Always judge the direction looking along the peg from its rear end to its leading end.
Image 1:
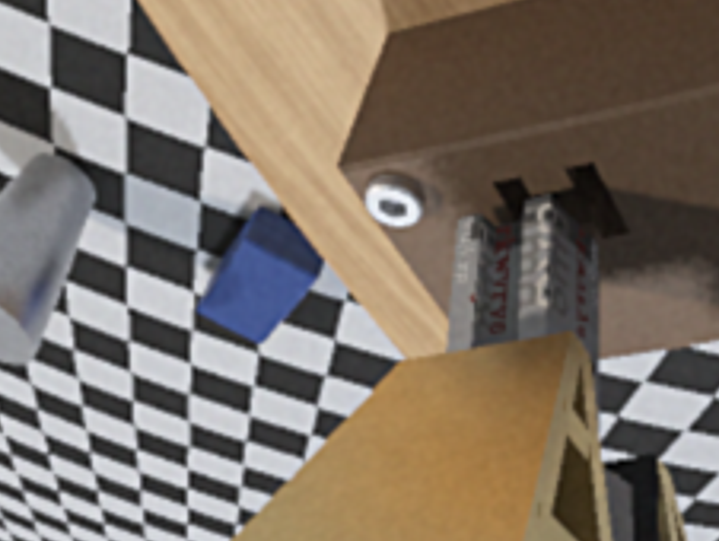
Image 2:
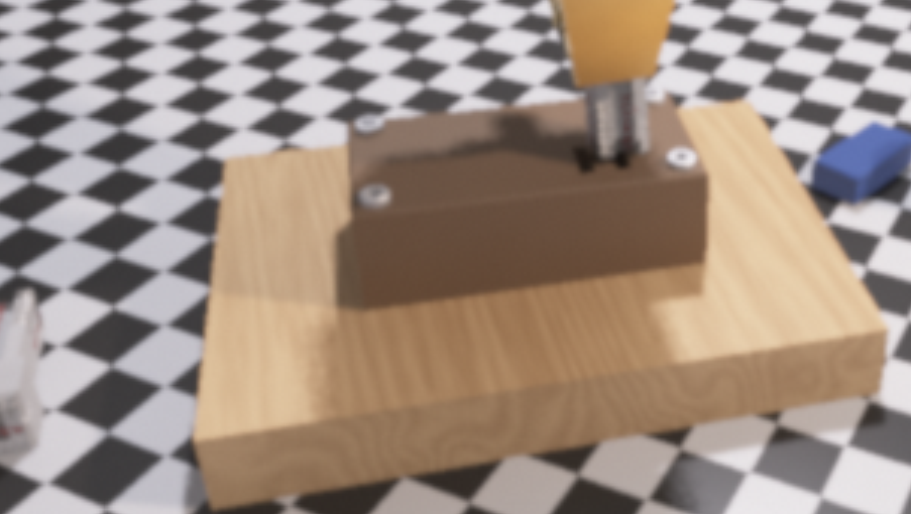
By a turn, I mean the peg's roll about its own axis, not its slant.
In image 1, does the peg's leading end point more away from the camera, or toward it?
away
